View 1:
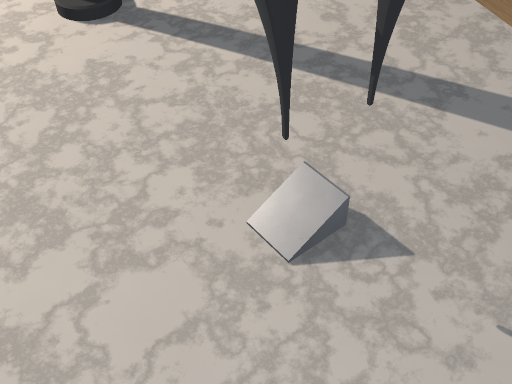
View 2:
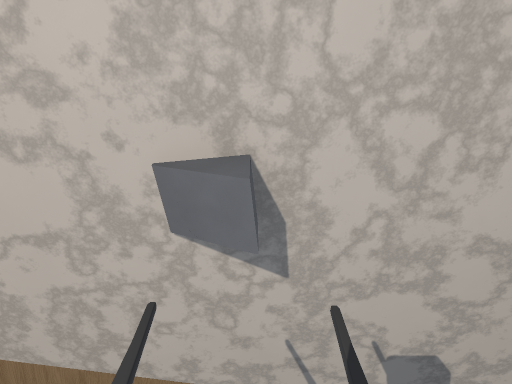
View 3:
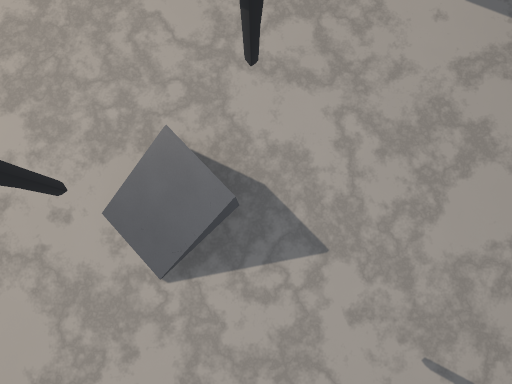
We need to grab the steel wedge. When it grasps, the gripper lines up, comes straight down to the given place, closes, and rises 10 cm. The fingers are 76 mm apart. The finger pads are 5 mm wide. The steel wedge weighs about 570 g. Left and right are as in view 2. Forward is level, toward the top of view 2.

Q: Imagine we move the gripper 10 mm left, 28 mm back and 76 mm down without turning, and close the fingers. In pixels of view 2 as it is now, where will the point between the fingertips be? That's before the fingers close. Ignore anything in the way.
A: (232, 244)

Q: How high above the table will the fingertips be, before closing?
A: 24 mm

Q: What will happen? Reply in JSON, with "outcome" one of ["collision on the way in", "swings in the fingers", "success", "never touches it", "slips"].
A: {"outcome": "slips"}

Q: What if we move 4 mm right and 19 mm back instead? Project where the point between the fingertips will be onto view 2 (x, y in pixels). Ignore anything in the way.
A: (254, 334)

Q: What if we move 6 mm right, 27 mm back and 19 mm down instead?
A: (257, 311)

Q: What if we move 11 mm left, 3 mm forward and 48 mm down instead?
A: (226, 234)

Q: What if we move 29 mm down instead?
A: (245, 260)
